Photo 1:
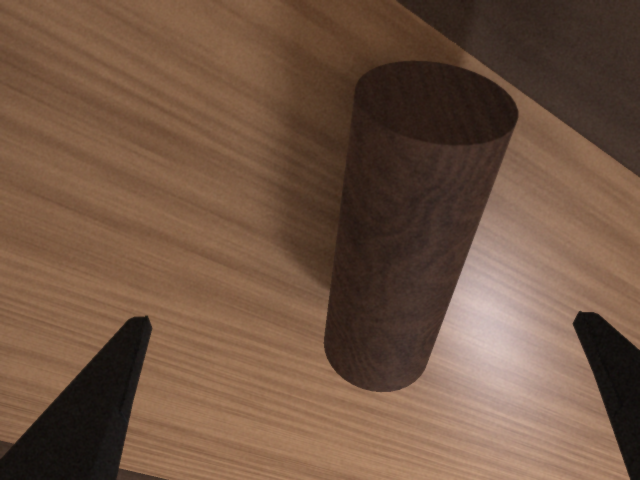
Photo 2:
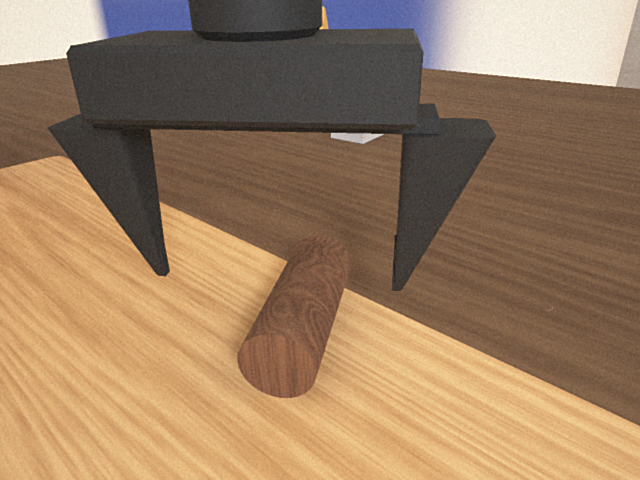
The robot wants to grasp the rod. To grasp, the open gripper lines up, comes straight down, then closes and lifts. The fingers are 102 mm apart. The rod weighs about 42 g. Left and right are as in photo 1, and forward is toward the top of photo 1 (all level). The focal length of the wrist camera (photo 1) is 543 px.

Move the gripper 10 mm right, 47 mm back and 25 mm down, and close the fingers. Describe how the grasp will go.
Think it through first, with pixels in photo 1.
Open fingertips: (227, 345) and (533, 341)
Their height above the table: 8 mm
Way in: clear.
Between the pads: nothing. They close 7 mm to the side of it.
Answer: The fingers miss it, and close on air.
